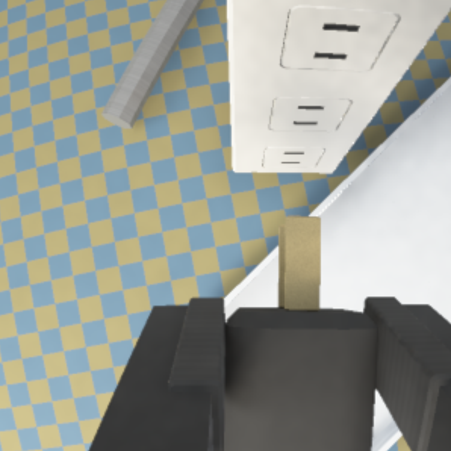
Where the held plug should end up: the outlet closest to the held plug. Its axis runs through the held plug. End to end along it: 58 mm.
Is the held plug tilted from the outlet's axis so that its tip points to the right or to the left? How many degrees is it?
Right, 1.5 deg
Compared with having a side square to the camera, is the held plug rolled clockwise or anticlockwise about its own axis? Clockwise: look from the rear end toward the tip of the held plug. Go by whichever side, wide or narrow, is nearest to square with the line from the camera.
Clockwise
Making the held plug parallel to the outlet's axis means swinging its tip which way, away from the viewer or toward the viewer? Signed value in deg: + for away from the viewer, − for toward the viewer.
1.3
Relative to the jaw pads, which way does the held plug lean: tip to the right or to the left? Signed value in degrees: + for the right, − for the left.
1.2
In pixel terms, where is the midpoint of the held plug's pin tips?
(298, 221)
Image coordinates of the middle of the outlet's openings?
(335, 42)
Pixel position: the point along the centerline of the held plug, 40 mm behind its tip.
(293, 425)
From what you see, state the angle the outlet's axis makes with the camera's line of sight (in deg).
60.0 deg
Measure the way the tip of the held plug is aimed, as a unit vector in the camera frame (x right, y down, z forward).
[0.02, -1.00, -0.03]
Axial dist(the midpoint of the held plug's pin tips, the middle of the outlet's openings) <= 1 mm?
No
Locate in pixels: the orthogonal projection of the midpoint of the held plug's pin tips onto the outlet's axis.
(346, 221)
